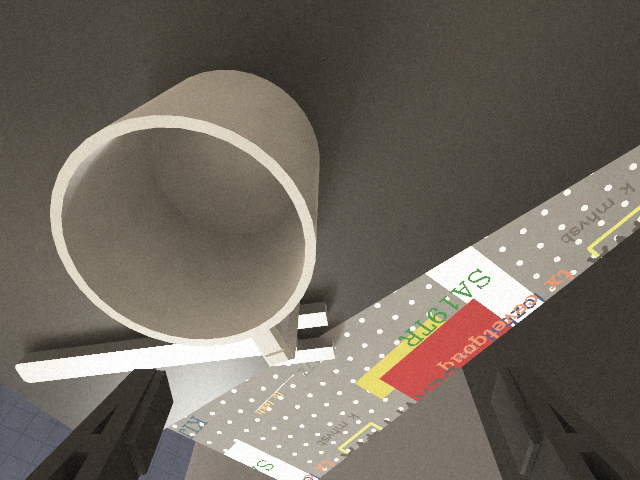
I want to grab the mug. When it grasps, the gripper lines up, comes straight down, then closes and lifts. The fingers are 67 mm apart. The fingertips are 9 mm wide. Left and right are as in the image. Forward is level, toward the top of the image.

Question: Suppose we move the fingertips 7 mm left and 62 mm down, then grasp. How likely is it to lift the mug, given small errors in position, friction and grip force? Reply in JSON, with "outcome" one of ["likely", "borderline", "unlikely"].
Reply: {"outcome": "borderline"}

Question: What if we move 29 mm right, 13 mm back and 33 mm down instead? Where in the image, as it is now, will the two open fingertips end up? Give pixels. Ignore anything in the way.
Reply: [315, 330] and [549, 329]

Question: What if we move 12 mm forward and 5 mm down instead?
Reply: [168, 324] and [496, 322]

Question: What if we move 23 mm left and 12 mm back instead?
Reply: [76, 421] and [378, 421]

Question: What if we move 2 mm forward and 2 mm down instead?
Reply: [171, 372] and [492, 371]

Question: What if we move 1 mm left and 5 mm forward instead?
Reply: [159, 366] and [491, 364]
